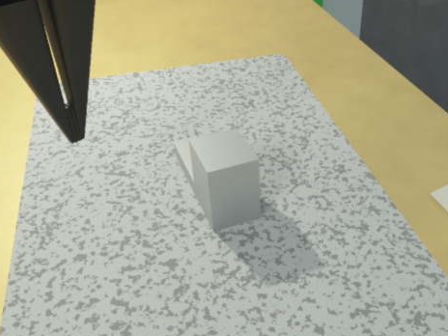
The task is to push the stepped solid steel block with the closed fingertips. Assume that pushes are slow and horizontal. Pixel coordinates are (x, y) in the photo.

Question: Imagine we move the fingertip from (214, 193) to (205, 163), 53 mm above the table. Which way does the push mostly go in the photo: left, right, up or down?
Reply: up

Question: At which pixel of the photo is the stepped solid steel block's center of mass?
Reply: (219, 174)

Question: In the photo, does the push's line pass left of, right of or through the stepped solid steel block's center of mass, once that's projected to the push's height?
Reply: Left of it

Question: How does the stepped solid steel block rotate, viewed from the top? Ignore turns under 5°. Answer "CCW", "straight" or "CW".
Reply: CW
